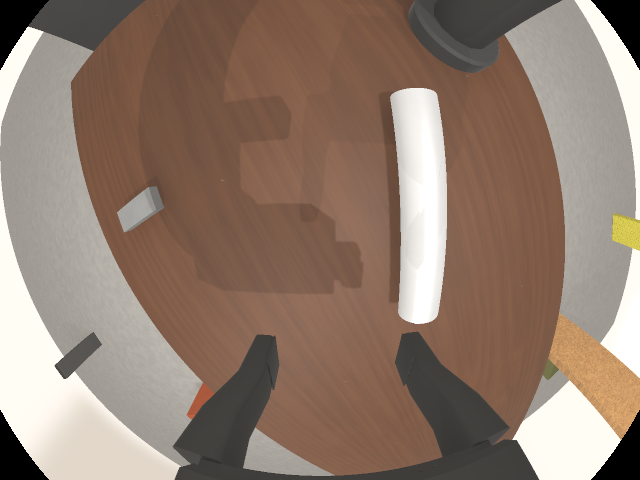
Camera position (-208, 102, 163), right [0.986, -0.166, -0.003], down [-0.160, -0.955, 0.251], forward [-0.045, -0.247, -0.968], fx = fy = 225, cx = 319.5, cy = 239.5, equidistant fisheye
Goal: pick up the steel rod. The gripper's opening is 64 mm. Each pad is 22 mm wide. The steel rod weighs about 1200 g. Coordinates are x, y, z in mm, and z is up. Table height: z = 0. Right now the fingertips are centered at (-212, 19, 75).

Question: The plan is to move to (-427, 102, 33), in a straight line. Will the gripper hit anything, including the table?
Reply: No.

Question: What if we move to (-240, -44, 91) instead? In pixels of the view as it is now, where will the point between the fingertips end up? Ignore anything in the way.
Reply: (309, 435)

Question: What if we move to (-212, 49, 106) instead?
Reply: (334, 351)

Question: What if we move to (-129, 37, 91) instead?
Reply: (500, 304)

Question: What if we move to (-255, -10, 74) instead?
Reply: (275, 389)
